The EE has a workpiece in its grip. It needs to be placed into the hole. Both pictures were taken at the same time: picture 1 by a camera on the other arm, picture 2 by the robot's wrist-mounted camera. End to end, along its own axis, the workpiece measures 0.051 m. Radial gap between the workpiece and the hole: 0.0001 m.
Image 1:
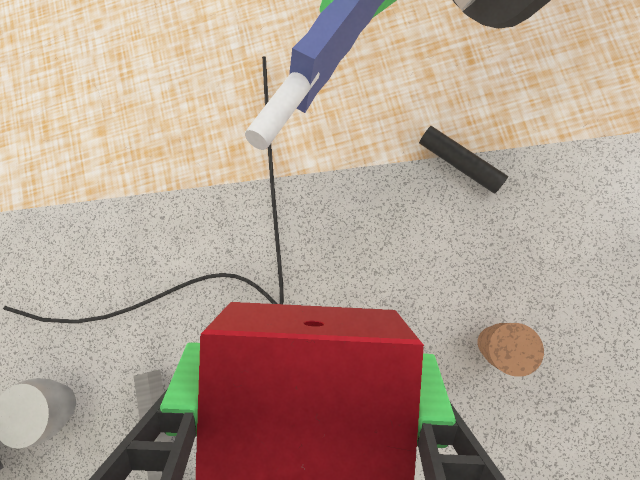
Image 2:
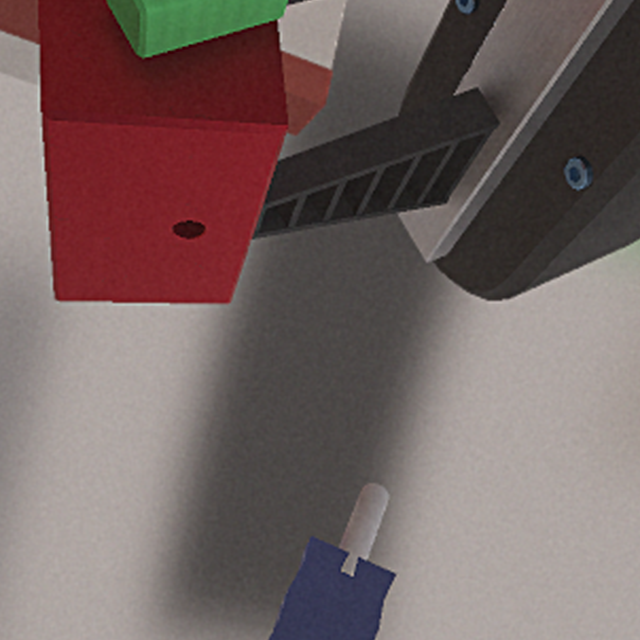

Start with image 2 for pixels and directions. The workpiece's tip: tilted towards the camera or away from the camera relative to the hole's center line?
away

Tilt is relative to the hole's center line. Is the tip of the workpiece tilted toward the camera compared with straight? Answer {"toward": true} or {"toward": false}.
{"toward": false}

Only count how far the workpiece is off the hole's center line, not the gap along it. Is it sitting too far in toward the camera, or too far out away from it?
Too far out away from it

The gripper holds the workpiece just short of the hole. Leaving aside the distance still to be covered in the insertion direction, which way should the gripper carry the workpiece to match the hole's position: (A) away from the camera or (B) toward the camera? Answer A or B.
B

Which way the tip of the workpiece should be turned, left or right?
It should be turned to the left.

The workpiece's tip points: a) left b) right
b
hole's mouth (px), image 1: [313, 323]
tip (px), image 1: [256, 140]
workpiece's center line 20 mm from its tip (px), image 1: [322, 52]
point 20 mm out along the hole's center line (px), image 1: [319, 219]
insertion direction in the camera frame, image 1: [-0.05, 1.00, 0.07]
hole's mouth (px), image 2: [188, 230]
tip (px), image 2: [375, 493]
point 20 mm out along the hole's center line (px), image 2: [199, 388]
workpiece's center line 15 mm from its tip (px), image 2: [343, 580]
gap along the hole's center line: 0.030 m
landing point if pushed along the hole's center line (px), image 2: [349, 273]
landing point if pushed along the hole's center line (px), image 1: [246, 362]
